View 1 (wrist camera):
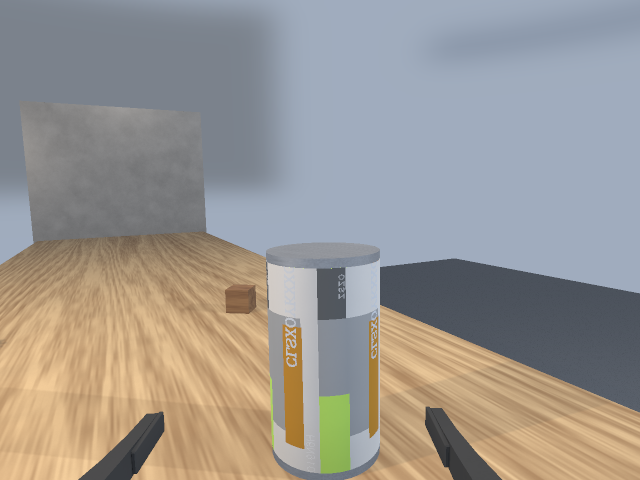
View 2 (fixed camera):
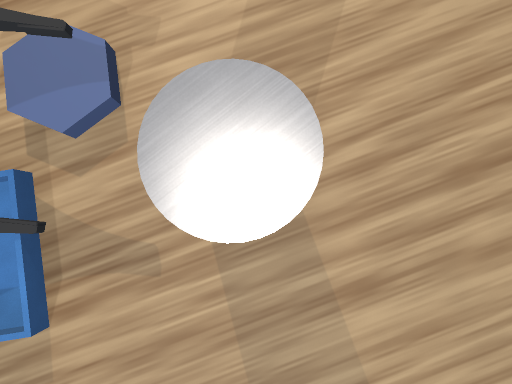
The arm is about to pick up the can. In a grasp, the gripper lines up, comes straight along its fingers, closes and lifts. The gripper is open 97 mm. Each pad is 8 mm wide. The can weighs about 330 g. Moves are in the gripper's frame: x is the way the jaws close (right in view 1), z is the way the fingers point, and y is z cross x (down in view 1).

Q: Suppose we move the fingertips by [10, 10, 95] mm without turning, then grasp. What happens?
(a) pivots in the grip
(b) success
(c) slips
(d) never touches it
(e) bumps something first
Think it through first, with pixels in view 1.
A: Open fingertips: [240, 348] and [401, 345]
Their height above the table: 63 mm
Way in: clear.
The fingers overlap it by 33 mm from their tips.
Width at the pads: 65 mm
Once gripped, the pads press on it head-on.
Weight: about 330 g
Center of mass: [324, 350]
The pads can hold that.
Answer: b
